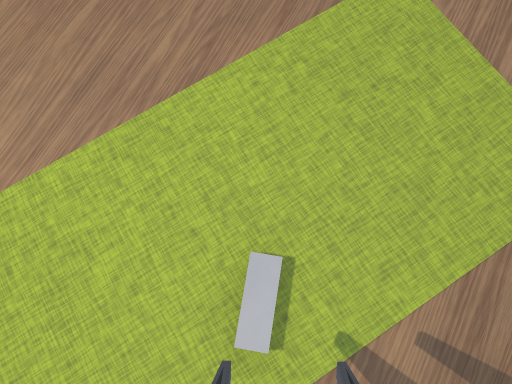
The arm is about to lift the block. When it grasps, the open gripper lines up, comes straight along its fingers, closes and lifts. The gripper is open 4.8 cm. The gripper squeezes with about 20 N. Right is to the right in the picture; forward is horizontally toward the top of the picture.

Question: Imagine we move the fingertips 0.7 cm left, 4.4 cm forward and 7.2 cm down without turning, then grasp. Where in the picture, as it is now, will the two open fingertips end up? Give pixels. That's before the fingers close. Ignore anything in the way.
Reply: [230, 273] and [299, 274]

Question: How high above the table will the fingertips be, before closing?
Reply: 1.7 cm

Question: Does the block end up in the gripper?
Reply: No

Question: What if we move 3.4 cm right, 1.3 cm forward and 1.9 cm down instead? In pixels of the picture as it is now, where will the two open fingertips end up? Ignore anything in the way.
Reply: [300, 331] and [393, 332]
